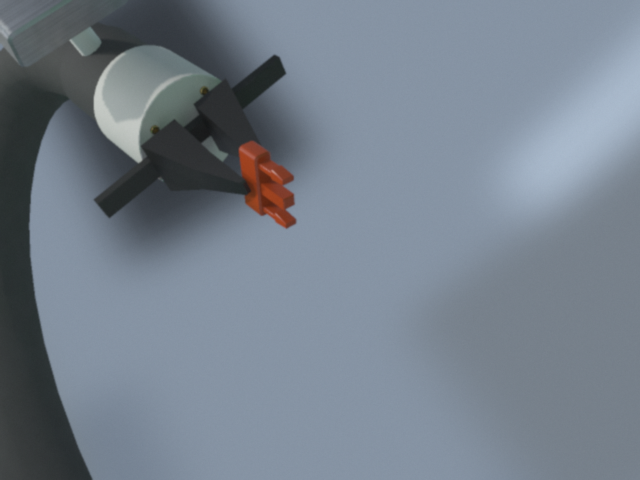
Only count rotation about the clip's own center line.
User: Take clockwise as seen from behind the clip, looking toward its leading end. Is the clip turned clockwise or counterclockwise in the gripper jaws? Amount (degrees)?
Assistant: 19° counterclockwise
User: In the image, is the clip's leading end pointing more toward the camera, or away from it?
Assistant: Toward
